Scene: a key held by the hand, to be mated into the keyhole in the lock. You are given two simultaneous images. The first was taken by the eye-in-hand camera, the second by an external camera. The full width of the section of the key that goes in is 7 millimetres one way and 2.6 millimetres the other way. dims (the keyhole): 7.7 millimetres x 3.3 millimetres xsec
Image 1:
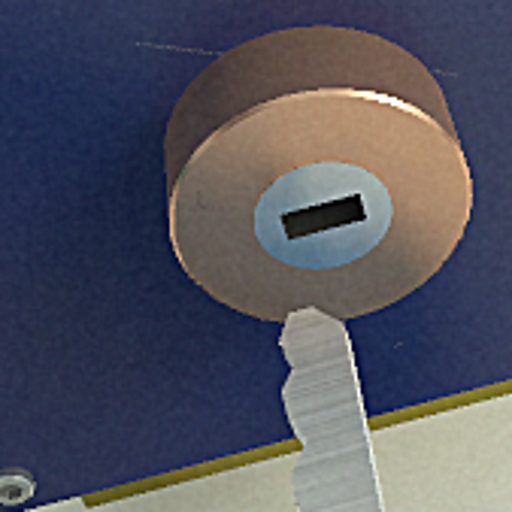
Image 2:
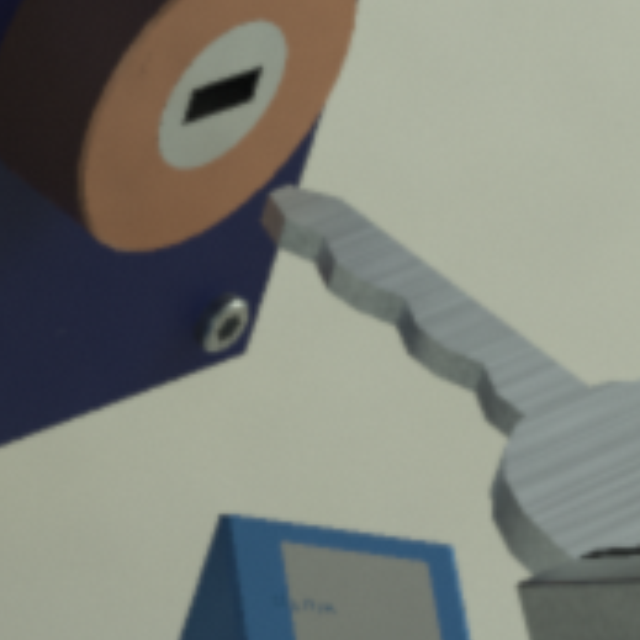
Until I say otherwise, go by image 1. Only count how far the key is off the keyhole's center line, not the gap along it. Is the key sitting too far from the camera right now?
Yes
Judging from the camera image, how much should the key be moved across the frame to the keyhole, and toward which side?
3 mm toward the right
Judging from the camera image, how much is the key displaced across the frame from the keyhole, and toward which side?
3 mm toward the left
